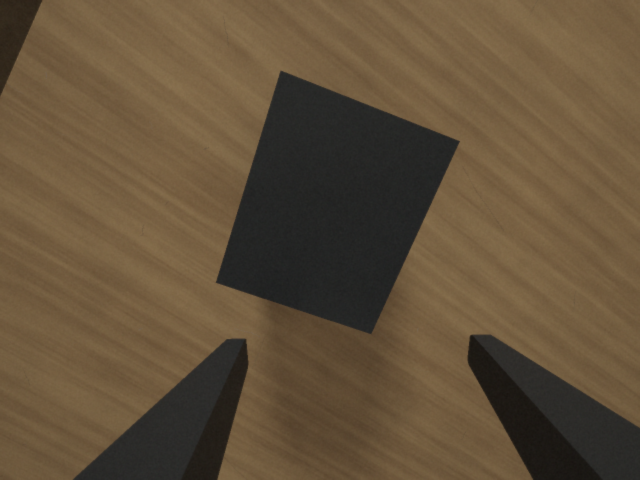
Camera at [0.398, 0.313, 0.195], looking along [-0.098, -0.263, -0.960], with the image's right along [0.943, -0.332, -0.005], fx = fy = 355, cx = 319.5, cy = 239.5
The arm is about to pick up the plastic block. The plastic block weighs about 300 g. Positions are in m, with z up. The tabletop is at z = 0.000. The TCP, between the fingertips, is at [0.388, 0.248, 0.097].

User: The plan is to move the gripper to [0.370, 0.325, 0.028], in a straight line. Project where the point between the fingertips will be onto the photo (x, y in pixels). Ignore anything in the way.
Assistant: [253, 131]

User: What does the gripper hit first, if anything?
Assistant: The plastic block

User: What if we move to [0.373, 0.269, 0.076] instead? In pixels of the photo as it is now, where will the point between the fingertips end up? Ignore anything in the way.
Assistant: [294, 280]

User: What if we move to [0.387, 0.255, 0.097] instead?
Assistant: [348, 333]

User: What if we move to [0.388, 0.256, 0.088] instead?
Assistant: [347, 315]

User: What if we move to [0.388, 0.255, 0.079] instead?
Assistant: [347, 306]

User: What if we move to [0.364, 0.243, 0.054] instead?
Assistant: [301, 319]

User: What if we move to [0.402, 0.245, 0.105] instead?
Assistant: [412, 362]

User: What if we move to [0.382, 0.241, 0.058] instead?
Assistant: [340, 314]
